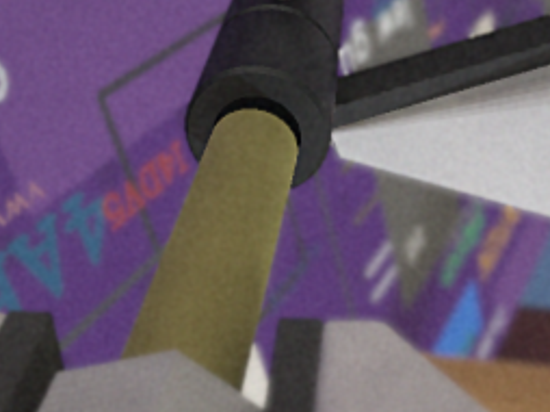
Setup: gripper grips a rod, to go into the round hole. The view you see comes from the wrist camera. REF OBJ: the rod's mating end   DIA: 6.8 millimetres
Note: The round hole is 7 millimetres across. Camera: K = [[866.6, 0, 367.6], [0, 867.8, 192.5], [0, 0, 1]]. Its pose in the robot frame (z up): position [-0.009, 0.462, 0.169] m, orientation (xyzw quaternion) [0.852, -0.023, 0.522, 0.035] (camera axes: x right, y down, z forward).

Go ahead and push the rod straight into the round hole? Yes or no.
Yes. It's lined up and straight, so push it straight in.

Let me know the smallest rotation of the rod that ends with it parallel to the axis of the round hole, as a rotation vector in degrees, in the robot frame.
[-1, 2, 0]

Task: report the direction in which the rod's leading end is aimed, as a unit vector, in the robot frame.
[0.81, 0.48, -0.35]

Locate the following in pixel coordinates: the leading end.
[253, 148]

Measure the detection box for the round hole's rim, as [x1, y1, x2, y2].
[213, 96, 300, 172]

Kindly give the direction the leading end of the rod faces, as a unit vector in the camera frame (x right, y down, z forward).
[0.05, -0.55, 0.84]

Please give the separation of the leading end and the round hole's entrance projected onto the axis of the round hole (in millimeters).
2.0

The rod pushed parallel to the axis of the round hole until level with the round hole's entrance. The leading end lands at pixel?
[257, 135]
